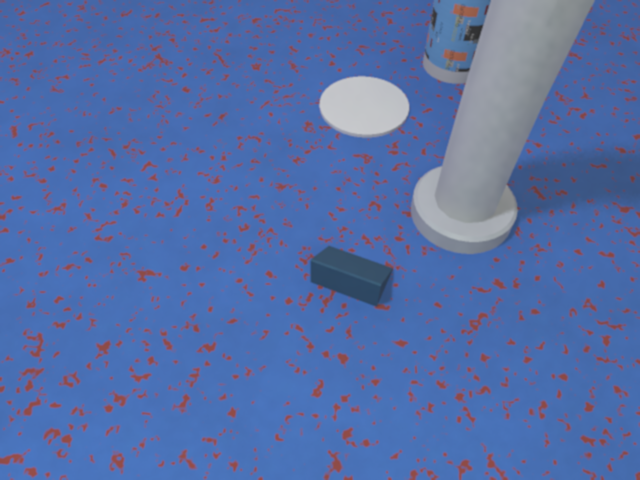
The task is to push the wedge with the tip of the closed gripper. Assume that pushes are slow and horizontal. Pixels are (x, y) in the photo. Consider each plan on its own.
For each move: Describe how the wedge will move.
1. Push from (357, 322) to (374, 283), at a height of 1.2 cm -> It slides, and turns counterclockwise by about 35° (seen from above).
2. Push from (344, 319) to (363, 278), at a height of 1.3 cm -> It slides, and turns counterclockwise by about 25° (seen from above).
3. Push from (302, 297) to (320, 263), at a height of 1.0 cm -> It slides, and turns clockwise by about 35° (seen from above).
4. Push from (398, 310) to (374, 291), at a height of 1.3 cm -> It slides along with almost no turn.
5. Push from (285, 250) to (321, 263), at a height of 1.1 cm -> It slides along with almost no turn.
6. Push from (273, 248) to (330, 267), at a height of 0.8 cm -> It slides along with almost no turn.
